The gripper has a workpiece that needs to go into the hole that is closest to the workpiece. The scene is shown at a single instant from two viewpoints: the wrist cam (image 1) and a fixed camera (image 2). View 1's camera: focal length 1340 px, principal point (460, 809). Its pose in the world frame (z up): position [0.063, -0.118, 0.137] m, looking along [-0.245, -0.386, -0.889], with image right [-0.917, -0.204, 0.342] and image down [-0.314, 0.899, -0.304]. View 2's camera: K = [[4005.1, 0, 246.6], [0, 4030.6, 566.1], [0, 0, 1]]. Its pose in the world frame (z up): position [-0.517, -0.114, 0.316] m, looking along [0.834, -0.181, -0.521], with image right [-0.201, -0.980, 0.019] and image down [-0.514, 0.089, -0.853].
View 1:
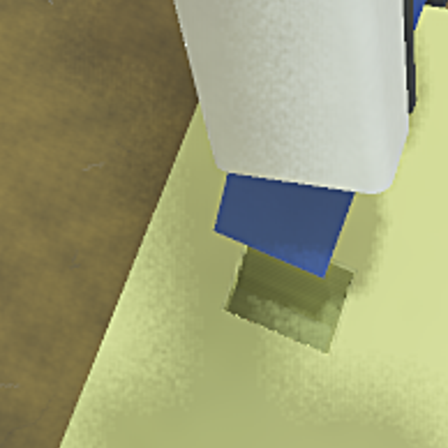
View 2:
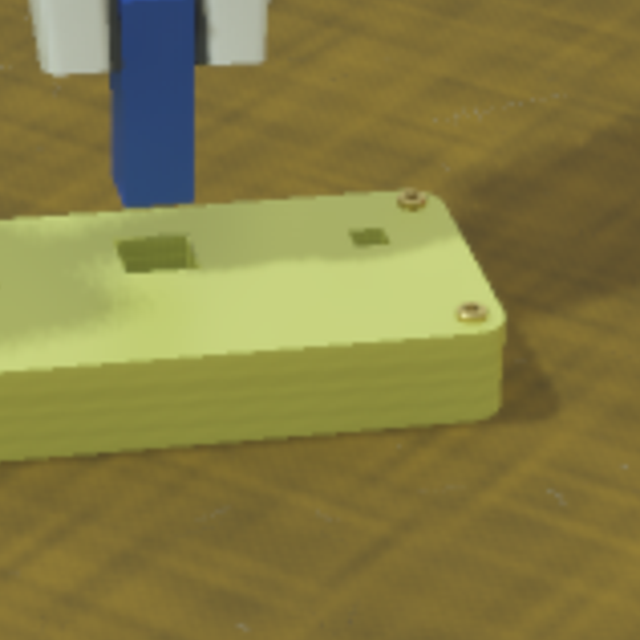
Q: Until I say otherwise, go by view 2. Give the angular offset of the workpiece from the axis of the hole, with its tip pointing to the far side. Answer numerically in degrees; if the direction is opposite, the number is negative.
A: 0

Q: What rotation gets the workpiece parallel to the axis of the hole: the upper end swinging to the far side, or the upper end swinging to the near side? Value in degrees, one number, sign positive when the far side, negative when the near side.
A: 0

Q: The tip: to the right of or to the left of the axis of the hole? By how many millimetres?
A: left, 0.6 mm

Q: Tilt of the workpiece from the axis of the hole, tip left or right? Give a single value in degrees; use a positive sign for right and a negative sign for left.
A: 1

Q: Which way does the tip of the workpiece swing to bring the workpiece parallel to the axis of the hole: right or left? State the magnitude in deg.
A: left, 1 deg

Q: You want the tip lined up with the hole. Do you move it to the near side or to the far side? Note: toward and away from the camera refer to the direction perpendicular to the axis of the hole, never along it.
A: near side

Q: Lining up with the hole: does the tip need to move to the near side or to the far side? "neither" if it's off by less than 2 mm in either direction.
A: near side

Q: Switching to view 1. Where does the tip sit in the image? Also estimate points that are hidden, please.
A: (282, 216)

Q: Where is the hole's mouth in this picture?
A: (291, 288)

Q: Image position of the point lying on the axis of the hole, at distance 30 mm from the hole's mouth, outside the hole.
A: (366, 74)

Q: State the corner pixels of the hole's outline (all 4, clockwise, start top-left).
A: (253, 226), (354, 270), (329, 352), (224, 307)

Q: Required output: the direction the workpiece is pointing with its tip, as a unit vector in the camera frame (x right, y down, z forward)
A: [-0.33, 0.29, 0.90]

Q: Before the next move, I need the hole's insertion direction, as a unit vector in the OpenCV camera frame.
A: [-0.34, 0.30, 0.89]

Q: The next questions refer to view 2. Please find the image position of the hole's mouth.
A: (156, 253)

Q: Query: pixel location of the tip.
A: (153, 192)

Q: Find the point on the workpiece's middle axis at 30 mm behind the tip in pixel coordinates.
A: (151, 22)

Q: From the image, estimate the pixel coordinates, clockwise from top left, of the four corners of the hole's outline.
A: (114, 239), (185, 234), (199, 267), (127, 272)

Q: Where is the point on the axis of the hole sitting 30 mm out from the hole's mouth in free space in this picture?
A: (158, 85)

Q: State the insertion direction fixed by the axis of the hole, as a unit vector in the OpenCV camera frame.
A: [-0.02, 0.85, 0.52]

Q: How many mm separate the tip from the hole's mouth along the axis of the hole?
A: 9.5 mm

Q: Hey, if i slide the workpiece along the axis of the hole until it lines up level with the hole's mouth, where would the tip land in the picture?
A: (152, 244)

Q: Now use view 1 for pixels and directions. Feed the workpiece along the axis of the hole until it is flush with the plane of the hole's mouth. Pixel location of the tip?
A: (263, 277)

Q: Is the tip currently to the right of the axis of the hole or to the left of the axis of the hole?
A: left

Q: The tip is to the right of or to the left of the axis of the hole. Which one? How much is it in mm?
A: left, 3.2 mm
